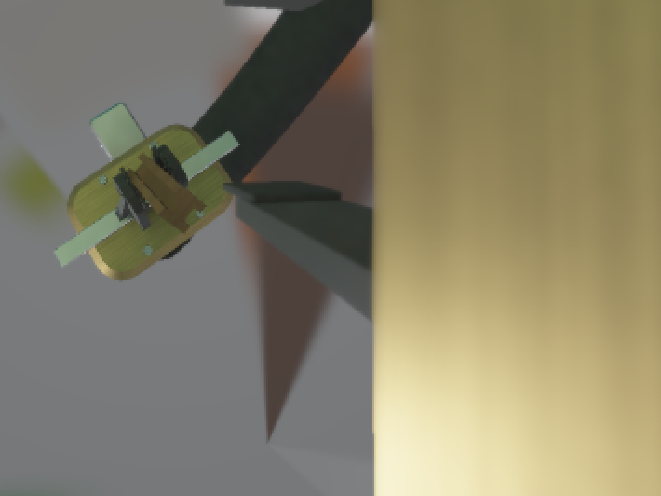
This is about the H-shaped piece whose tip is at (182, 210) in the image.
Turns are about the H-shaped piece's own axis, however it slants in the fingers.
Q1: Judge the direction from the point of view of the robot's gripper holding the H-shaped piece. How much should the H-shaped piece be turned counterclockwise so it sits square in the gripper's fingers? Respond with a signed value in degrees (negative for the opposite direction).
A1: 19

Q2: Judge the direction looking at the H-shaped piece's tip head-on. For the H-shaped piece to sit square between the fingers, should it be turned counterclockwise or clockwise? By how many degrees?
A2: clockwise, 19°

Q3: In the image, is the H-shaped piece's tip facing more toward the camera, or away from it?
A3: toward

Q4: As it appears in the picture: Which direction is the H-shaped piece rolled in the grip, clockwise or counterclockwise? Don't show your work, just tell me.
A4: counterclockwise
